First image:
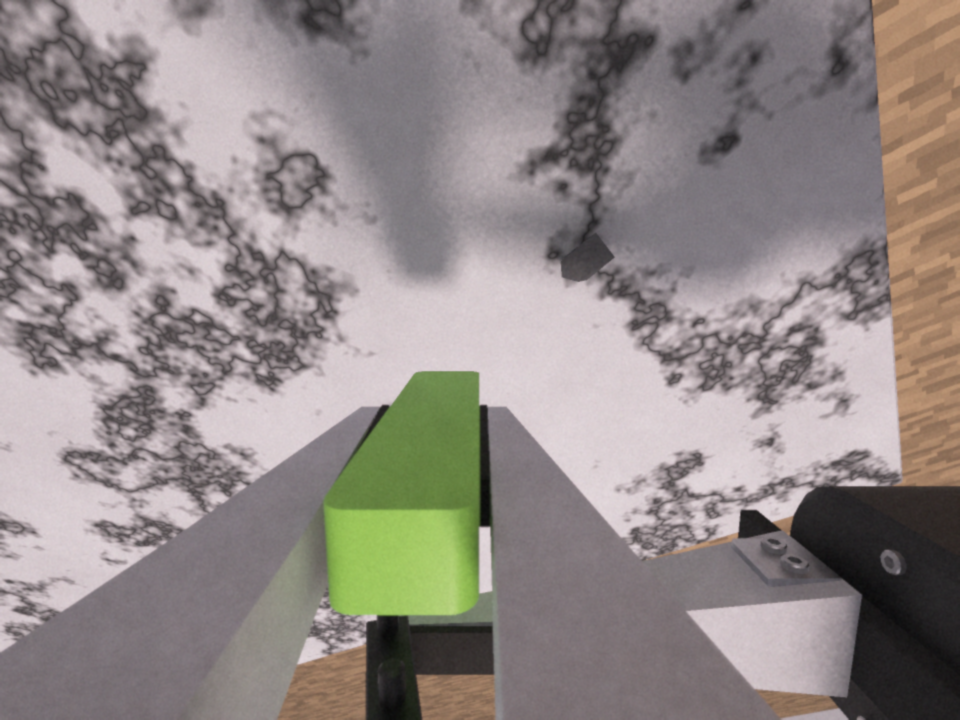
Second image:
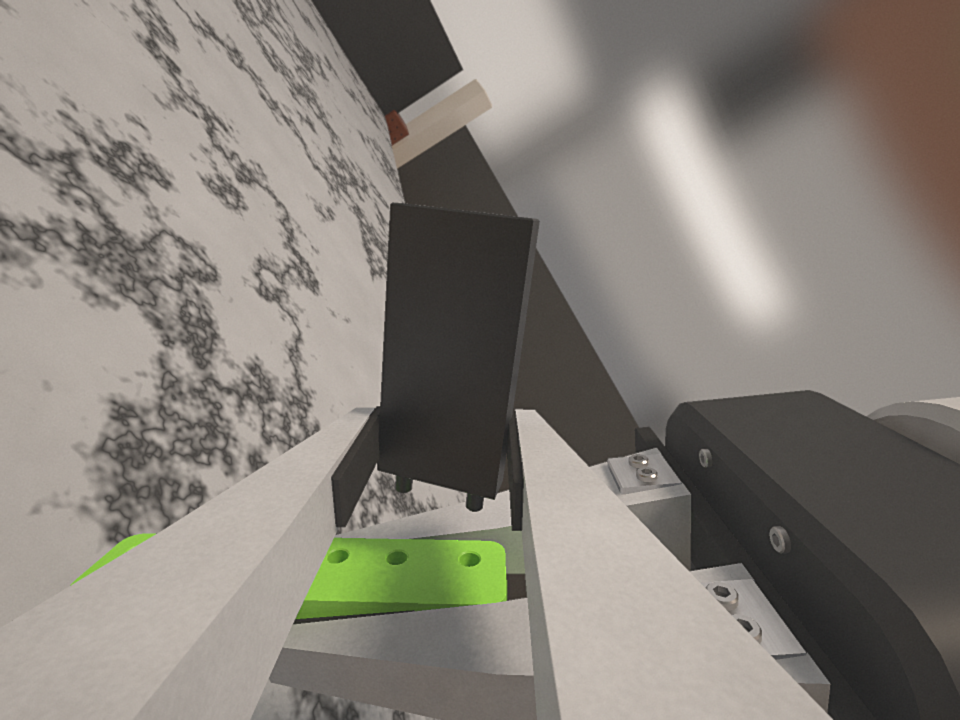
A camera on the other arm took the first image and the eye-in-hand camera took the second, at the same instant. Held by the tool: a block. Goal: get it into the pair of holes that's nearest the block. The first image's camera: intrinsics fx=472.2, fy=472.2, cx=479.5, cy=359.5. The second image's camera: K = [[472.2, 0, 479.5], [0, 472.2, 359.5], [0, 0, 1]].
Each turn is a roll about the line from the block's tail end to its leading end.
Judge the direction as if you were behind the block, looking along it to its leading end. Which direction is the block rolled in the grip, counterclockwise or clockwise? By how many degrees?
Clockwise, 13 degrees
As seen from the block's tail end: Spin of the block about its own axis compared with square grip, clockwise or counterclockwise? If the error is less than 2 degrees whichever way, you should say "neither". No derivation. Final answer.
Clockwise
